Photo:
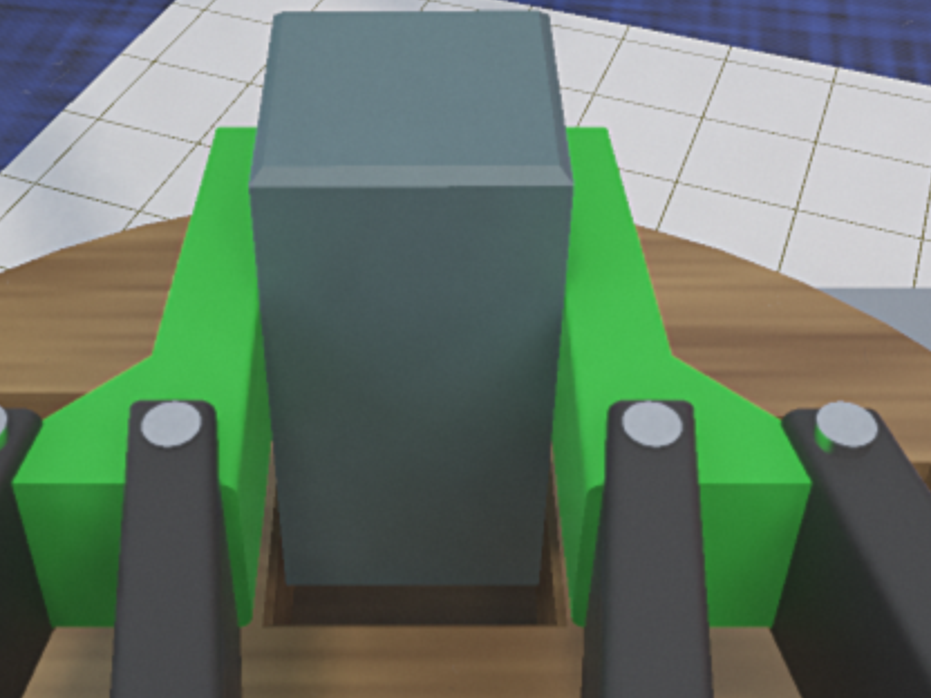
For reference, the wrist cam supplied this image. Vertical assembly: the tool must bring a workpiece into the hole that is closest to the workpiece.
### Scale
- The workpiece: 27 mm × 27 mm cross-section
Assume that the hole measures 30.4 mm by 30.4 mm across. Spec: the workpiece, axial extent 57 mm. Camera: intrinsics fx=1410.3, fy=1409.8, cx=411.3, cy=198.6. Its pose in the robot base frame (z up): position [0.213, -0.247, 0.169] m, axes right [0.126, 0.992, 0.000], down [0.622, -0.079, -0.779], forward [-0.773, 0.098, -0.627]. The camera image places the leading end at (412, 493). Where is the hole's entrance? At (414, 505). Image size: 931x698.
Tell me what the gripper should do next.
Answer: It's lined up and straight, so slide it straight in.
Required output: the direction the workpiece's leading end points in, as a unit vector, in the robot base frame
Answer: [0.00, 0.00, -1.00]
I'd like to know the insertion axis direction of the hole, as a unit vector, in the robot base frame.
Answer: [0.00, 0.00, -1.00]
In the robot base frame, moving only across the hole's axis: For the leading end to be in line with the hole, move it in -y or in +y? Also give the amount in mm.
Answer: +y, 0.1 mm
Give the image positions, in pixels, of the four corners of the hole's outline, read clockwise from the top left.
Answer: (291, 407), (537, 407), (557, 619), (272, 619)
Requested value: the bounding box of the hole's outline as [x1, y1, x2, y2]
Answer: [272, 407, 557, 619]
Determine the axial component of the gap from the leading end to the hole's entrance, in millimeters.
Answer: 1.1 mm
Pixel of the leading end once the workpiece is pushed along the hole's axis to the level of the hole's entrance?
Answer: (412, 498)
